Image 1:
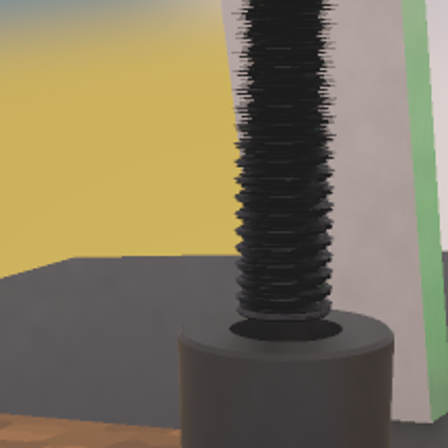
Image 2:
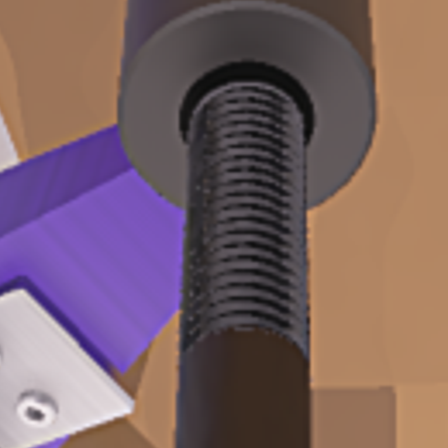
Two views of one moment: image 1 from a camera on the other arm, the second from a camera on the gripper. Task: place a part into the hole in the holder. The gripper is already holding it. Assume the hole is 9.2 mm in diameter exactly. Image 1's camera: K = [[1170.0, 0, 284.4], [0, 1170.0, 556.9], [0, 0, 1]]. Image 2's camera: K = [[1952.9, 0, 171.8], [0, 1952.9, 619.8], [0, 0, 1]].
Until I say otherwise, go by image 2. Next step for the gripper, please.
It's lined up and straight, so slide it straight in.
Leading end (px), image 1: [283, 312]
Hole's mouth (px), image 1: [286, 328]
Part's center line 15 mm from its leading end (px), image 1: [284, 114]
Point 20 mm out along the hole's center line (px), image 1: [287, 60]
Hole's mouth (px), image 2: [246, 121]
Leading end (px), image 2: [246, 128]
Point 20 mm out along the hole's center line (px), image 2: [244, 308]
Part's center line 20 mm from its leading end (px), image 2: [244, 318]
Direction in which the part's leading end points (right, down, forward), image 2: [0.03, -0.74, 0.67]
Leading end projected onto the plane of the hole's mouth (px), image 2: [246, 118]
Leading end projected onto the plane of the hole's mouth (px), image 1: [283, 327]
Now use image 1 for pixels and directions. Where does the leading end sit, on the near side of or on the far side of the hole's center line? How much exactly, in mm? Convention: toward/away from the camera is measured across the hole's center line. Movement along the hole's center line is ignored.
Far side, 0.1 mm
